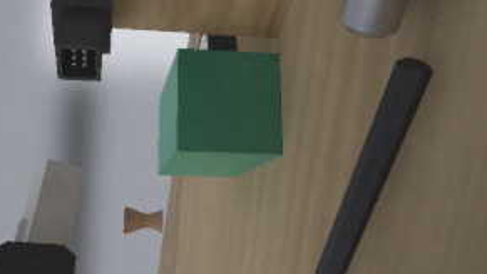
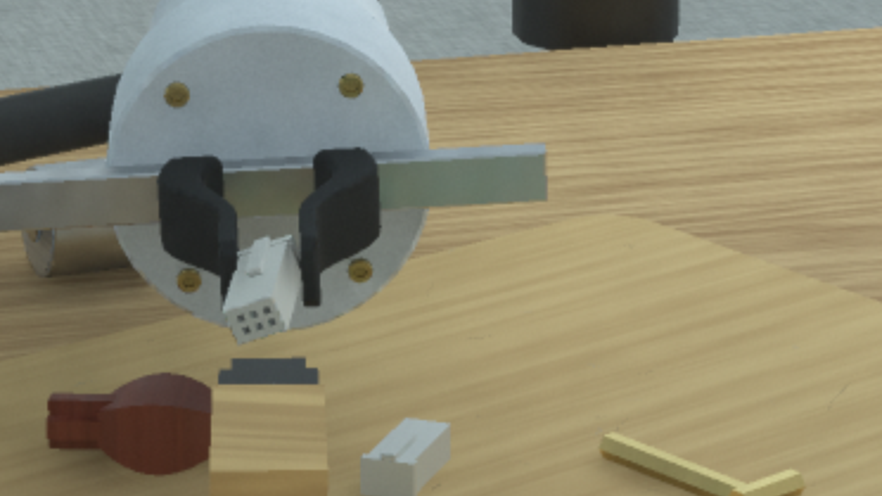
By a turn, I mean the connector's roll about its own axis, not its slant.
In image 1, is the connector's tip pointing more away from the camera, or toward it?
Away

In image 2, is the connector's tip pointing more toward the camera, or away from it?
Toward

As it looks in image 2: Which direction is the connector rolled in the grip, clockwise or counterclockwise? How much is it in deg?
19.3 degrees counterclockwise

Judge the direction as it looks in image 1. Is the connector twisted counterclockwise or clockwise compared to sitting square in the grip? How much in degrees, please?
19.3 degrees clockwise

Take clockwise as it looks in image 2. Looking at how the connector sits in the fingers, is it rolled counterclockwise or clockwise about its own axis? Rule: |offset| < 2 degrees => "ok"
Counterclockwise
